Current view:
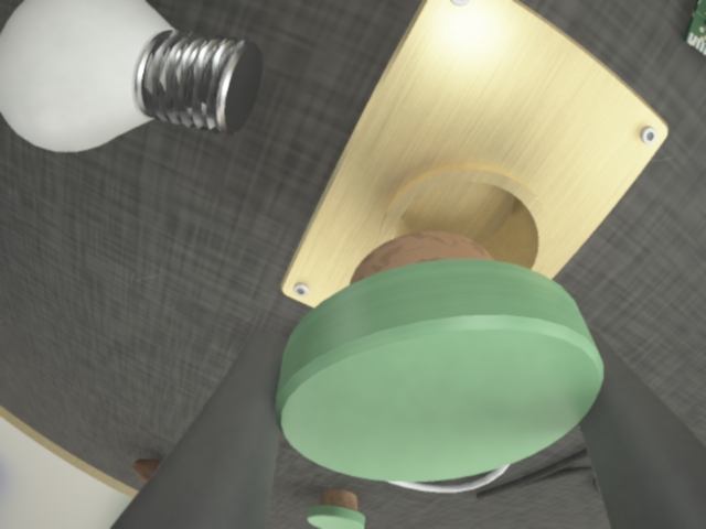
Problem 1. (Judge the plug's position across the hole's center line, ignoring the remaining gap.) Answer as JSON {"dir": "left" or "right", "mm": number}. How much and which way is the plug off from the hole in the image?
{"dir": "left", "mm": 9.3}
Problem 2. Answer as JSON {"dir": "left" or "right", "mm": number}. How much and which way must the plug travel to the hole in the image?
{"dir": "right", "mm": 9.3}
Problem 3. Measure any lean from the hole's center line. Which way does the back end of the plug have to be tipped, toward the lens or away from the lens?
Toward the lens
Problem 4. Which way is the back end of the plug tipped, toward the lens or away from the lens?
Away from the lens
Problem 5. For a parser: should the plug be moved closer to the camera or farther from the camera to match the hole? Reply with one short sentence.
It should be moved farther from the camera.
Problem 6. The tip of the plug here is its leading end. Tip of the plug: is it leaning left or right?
Left.
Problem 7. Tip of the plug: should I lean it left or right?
Right.
